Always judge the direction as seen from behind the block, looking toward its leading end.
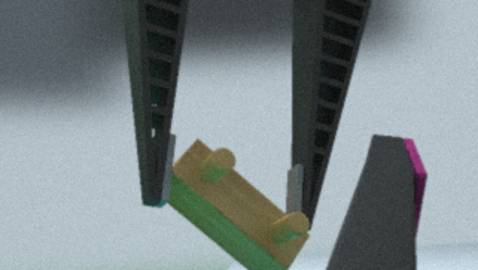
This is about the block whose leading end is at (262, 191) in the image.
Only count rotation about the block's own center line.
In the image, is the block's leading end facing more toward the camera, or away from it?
toward
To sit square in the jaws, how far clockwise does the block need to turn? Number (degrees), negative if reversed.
30.6
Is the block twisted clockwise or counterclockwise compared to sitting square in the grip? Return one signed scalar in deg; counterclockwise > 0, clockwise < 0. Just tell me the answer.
30.6
